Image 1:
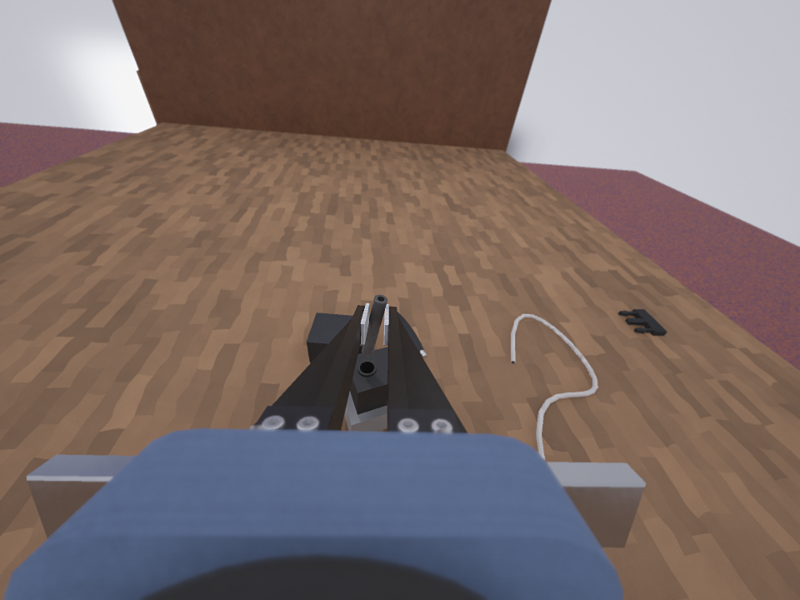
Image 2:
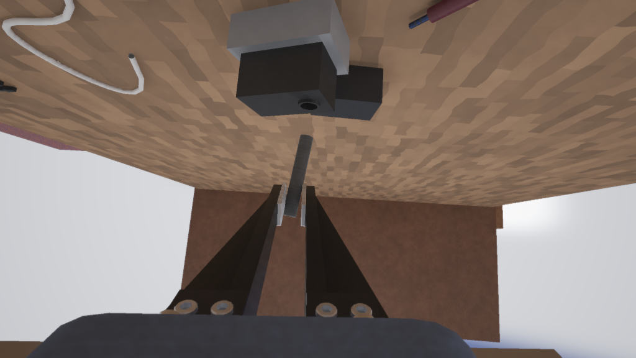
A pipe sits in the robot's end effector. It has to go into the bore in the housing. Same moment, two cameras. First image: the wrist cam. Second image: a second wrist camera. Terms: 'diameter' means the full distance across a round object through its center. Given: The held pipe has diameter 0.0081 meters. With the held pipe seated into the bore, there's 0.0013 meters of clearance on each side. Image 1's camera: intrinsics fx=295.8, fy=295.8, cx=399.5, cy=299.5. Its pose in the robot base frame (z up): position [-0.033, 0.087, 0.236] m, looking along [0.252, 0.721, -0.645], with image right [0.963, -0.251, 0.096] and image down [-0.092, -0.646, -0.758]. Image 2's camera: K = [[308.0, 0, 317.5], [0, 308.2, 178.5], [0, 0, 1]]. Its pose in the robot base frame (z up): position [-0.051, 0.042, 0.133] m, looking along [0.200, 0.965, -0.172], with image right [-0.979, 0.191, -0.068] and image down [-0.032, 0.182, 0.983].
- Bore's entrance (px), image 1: [367, 367]
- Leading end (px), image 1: [367, 351]
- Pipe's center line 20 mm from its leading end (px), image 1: [372, 331]
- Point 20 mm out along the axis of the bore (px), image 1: [367, 349]
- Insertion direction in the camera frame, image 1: [-0.10, 0.76, 0.64]
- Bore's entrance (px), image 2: [308, 106]
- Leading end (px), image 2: [306, 137]
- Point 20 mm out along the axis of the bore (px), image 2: [306, 137]
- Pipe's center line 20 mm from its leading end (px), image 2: [299, 168]
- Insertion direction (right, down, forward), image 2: [0.07, -0.98, 0.17]
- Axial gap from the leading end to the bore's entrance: 20.3 mm
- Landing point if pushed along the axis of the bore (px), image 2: [309, 105]
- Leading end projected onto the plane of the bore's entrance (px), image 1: [366, 369]
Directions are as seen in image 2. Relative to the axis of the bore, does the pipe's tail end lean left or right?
Left
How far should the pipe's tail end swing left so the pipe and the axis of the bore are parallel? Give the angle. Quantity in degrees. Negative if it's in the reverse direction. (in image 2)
-7.8
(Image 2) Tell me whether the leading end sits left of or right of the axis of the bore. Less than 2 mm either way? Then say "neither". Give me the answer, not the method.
neither
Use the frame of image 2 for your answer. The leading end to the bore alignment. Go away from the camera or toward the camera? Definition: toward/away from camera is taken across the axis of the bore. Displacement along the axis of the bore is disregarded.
Away
